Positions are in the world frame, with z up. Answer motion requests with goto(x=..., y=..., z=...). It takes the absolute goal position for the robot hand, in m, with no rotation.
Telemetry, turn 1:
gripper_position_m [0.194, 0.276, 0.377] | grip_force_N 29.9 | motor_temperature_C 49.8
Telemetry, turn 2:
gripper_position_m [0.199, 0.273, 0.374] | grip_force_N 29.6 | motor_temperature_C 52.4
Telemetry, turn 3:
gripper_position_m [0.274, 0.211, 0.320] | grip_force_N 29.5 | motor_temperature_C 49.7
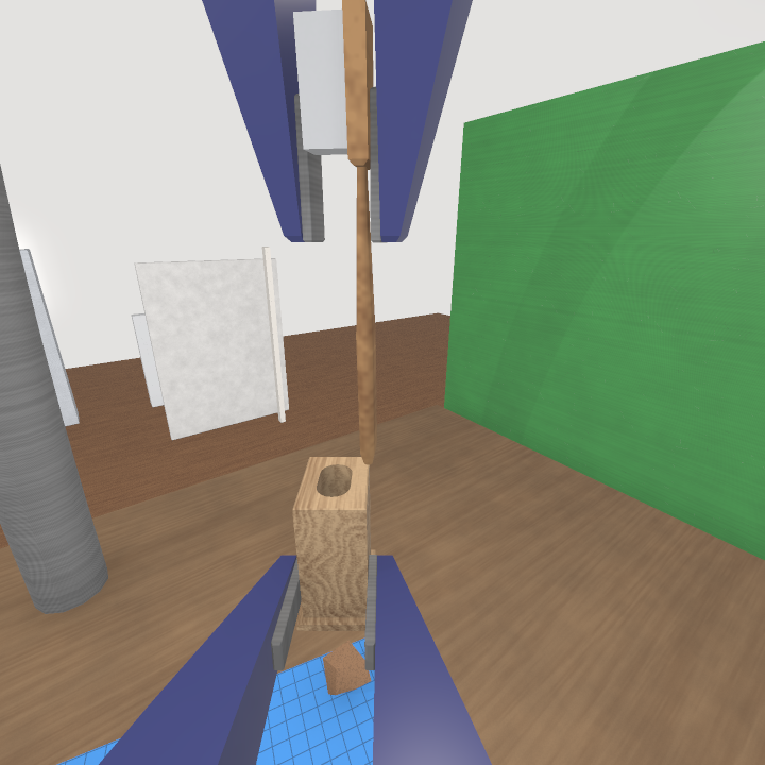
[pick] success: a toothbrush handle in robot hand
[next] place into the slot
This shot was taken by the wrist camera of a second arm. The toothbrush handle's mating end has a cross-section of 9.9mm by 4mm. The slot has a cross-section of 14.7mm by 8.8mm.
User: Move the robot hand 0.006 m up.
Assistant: goto(x=0.274, y=0.211, z=0.326)
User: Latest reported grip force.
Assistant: 29.5 N
